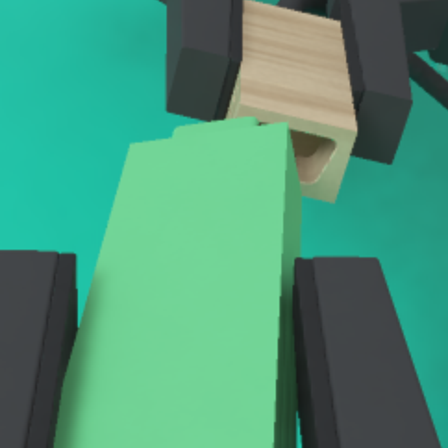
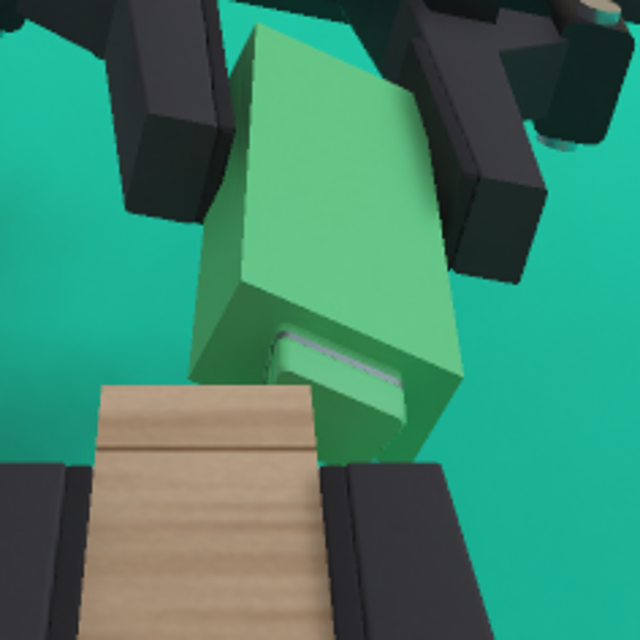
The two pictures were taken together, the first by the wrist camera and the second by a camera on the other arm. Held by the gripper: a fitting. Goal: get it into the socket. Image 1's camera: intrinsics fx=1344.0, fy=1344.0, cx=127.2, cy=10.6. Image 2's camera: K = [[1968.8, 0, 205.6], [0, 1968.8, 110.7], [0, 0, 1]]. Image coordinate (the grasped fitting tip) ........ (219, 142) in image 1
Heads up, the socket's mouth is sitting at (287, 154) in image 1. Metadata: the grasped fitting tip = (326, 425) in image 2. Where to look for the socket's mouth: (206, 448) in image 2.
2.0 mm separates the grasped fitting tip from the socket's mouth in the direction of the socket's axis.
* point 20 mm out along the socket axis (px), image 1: (292, 247)
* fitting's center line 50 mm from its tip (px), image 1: (178, 429)
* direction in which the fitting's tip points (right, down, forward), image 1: [0.13, -0.36, 0.92]
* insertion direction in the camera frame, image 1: [0.09, -0.37, 0.92]
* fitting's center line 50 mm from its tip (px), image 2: (319, 135)
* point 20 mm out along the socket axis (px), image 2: (206, 306)
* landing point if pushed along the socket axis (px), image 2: (328, 442)
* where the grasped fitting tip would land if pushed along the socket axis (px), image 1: (220, 134)
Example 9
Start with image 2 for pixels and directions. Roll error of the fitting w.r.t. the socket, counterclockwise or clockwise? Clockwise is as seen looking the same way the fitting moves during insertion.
counterclockwise
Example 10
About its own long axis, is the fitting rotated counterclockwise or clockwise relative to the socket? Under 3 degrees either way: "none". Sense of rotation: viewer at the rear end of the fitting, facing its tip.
counterclockwise
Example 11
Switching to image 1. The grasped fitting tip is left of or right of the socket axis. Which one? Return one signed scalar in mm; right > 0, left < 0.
-7.7
